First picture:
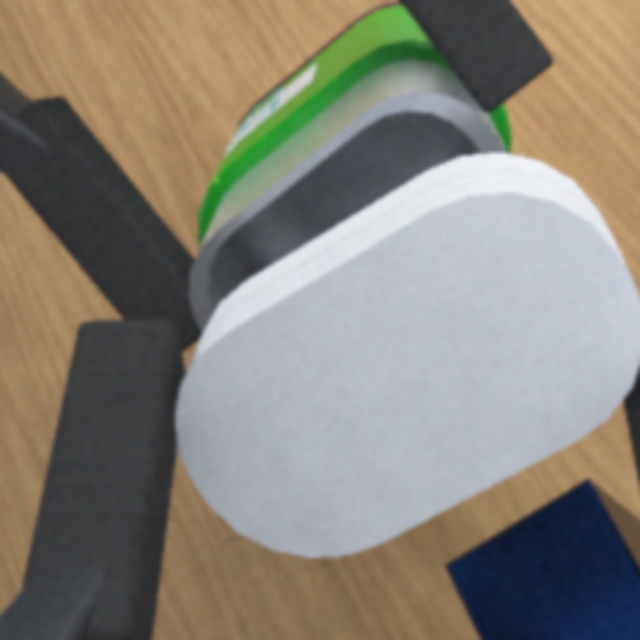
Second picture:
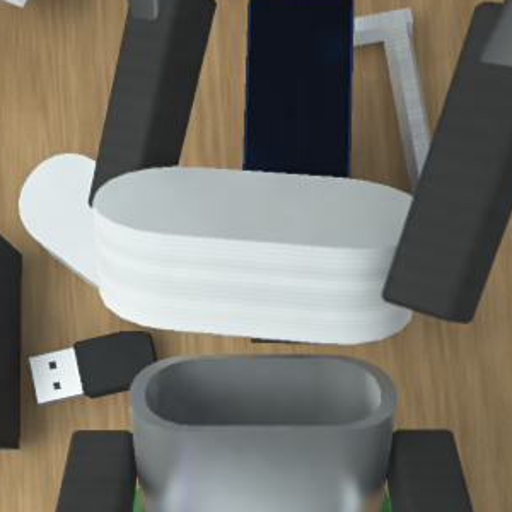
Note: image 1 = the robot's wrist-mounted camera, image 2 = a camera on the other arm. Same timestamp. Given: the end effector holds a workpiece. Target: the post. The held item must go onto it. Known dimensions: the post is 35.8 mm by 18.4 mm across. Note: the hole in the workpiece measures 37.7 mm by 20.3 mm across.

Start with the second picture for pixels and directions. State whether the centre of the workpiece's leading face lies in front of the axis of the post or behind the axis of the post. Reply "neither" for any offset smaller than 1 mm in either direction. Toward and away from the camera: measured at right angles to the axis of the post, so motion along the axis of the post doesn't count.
Behind
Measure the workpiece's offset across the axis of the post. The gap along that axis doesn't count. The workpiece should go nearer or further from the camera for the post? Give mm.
Nearer, 7.5 mm.
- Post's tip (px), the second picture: (262, 390)
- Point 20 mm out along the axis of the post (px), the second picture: (264, 249)
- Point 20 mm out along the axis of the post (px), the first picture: (345, 312)
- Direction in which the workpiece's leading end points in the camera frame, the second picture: [-0.04, 0.79, 0.61]
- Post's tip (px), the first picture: (348, 242)
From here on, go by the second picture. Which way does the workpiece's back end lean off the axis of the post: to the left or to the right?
Right
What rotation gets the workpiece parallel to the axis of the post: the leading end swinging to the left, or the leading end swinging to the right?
Right
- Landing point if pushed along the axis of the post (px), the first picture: (402, 293)
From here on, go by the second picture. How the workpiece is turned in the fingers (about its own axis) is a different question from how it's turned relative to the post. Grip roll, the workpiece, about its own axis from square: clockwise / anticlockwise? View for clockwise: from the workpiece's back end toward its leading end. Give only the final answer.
Anticlockwise
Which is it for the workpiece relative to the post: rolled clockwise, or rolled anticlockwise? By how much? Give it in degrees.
6.1° clockwise
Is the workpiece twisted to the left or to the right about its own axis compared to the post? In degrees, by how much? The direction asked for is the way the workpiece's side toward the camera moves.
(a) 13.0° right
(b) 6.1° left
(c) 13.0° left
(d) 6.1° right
b
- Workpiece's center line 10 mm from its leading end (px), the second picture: (260, 221)
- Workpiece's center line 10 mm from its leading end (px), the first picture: (403, 375)
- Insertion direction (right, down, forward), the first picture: [0.02, -0.36, 0.93]
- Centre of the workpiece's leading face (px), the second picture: (256, 293)
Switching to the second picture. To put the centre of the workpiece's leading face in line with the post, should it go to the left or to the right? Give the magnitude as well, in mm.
1.0 mm right
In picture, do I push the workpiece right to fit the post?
Yes
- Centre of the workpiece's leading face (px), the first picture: (404, 330)
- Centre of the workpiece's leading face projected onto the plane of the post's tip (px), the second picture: (255, 360)
